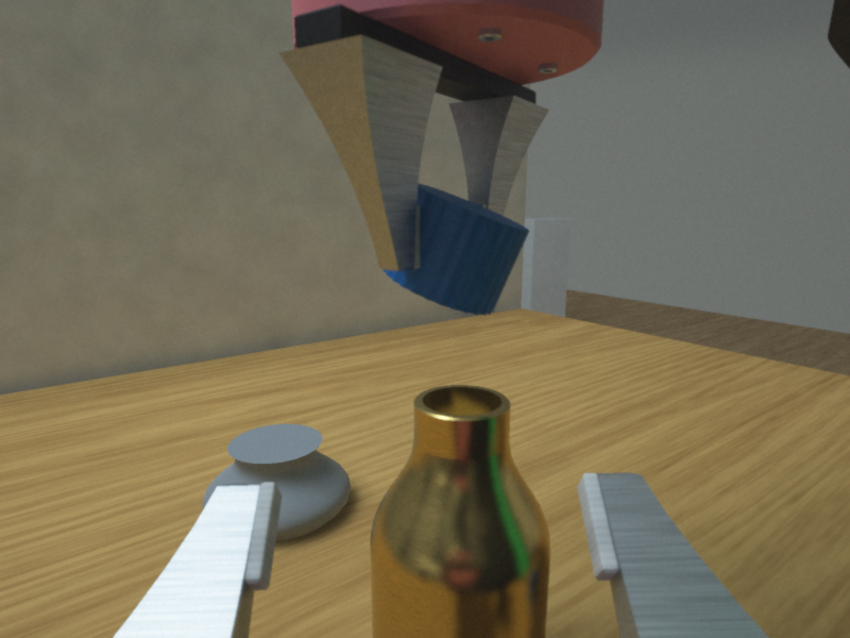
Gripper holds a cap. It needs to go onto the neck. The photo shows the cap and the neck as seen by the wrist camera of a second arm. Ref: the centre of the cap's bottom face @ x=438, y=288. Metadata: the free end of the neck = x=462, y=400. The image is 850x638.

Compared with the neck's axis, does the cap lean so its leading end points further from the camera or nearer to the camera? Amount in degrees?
further, 4.5°
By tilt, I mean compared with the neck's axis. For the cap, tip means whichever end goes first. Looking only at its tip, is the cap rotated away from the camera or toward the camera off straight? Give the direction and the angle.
Away from the camera, 4.5°
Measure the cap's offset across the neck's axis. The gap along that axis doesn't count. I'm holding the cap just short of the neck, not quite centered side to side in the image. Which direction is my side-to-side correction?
Rightward.
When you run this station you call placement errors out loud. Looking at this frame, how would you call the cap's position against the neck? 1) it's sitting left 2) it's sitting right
1
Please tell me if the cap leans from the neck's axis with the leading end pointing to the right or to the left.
left
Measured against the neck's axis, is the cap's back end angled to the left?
no
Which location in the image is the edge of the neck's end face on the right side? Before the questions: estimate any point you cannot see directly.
x=508, y=401
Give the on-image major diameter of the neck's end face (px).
93 px
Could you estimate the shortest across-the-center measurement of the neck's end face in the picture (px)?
33 px
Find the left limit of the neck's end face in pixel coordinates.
x=415, y=399
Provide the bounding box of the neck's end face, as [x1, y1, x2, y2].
[415, 384, 508, 418]
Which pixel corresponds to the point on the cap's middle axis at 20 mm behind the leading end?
x=466, y=220
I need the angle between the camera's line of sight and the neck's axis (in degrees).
69.3°
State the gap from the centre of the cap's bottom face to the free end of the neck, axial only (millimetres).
33.5 mm
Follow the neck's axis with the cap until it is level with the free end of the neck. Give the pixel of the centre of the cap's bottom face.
x=437, y=401
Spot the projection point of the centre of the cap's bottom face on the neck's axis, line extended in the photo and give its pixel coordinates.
x=463, y=287
